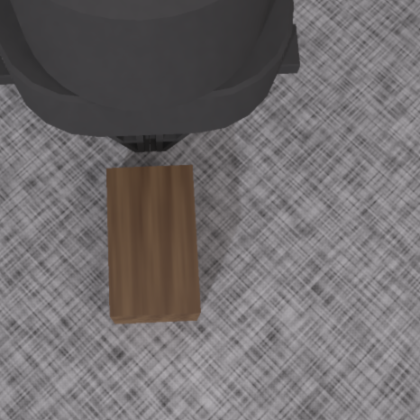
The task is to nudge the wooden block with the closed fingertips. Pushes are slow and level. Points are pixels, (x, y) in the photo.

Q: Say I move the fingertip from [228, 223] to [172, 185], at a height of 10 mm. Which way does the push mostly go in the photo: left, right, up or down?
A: left

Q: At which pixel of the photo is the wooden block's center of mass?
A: [152, 246]

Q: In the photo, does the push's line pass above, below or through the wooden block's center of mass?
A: Above it

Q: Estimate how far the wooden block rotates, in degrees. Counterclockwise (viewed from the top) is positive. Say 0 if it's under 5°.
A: 31
